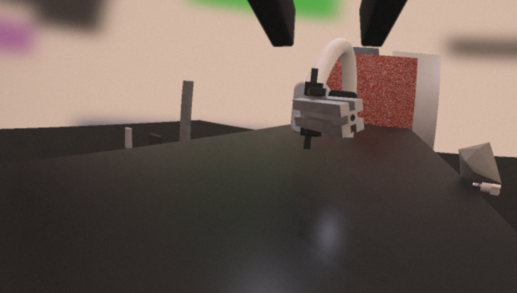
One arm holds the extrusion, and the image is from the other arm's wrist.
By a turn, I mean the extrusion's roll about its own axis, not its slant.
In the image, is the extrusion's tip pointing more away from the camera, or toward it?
Toward
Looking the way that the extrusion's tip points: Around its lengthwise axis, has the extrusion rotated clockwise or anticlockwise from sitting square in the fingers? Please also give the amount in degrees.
15° clockwise
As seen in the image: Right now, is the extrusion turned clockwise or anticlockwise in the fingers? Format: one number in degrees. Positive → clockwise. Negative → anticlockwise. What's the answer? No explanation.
-15
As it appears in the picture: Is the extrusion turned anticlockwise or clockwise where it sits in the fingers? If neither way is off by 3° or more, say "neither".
Anticlockwise
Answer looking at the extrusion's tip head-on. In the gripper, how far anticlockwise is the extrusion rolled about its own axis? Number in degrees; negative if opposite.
15
